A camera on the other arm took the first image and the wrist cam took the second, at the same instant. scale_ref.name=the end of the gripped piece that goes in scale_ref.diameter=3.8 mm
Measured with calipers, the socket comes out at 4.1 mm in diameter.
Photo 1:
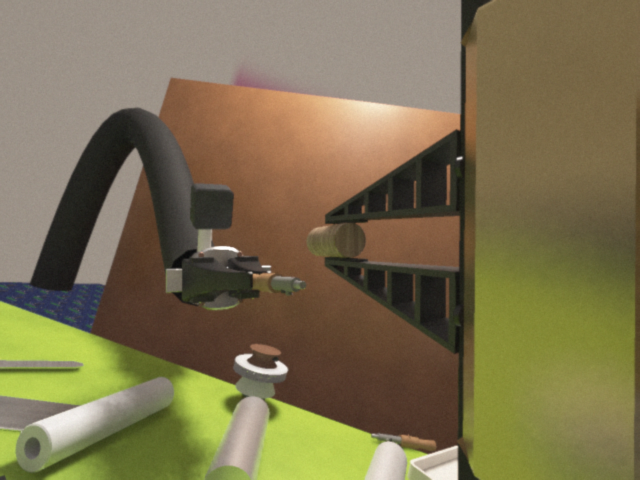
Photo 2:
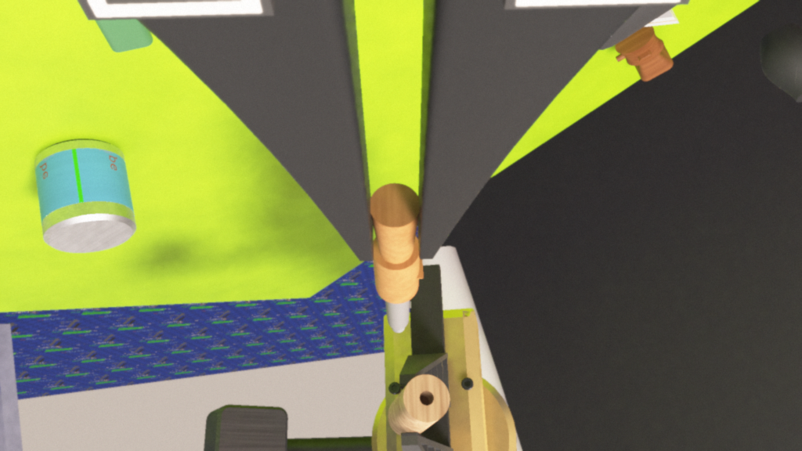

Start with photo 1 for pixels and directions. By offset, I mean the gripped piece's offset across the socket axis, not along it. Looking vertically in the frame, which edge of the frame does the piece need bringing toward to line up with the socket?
The top edge
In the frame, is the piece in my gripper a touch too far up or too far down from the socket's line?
down
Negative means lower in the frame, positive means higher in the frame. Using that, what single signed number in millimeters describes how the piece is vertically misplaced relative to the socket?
-20.9 mm
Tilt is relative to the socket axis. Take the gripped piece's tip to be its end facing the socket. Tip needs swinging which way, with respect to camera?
Toward the camera.
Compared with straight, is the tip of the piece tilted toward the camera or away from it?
The tip is tilted 9° away from the camera.
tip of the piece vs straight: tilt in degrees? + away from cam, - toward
+9°
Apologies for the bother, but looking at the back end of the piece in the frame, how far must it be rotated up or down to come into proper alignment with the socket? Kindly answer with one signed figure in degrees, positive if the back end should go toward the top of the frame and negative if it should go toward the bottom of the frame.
+5°
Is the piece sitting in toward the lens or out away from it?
in
